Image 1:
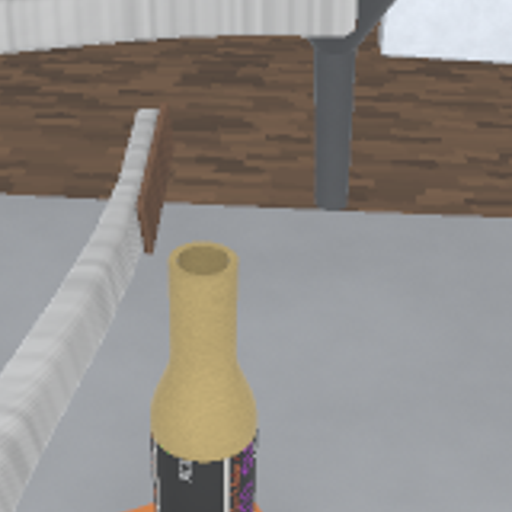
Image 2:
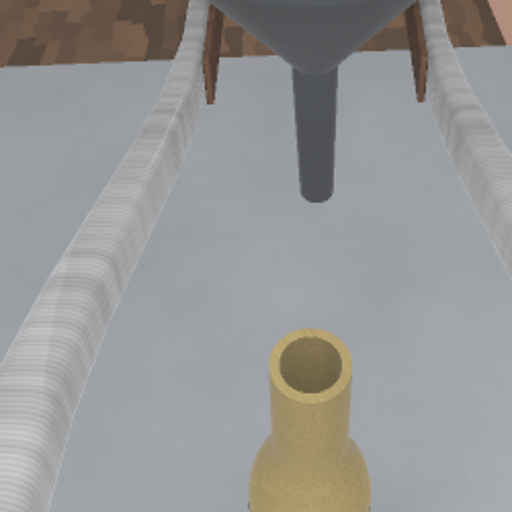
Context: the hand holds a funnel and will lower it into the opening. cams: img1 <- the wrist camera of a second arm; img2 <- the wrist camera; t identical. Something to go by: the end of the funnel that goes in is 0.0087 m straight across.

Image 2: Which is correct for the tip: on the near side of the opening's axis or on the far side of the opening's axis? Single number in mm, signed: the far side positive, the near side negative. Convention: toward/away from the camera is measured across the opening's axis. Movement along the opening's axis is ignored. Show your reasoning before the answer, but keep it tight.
Image 2: tip at (316, 190), opening at (310, 364)
Image 1: tip at (331, 203), opening at (203, 260)
Let g be the gap along the axis, d the offset away from image 2's camera, and s the offset to the right in image 2
s ≈ 0.9 mm
In image 2 it looks 34.0 mm out along the axis: 0.54 g + 0.84 d = 34.0
In image 1 it looks 12.6 mm out along the axis: 0.84 g - 0.09 d - 0.54 s = 12.6
Solving: g = 18.6 mm, d = 28.5 mm
Answer: 28.5
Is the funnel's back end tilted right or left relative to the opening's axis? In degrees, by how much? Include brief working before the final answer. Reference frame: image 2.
Tip at (316, 190)
30 mm back along its center line: (315, 84)
If it were straight, that would be at (318, 79)
The difference has a component of 2.9 px left
At about 5.29 px/mm, that's 2.9 / 5.29 = 0.5 mm
Its back end leans asin(0.5 / 30) = 1° that way, so its tip points right
Answer: 1° left
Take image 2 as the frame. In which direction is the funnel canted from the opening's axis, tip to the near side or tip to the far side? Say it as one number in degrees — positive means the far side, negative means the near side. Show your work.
If it were straight, the funnel would be seen about 43° from end-on
It's seen about 41° from end-on
Its back end leans 43 - 41 = 2° to the near side, so its tip points to the far side
Answer: 2
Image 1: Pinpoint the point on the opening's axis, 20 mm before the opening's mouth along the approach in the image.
(203, 184)
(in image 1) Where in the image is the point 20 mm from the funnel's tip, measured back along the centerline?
(333, 120)
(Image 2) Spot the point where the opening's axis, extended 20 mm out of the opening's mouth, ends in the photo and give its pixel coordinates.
(311, 300)
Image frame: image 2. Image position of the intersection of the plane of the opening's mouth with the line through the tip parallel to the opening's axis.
(316, 248)
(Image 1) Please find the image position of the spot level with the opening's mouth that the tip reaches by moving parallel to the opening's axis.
(325, 274)
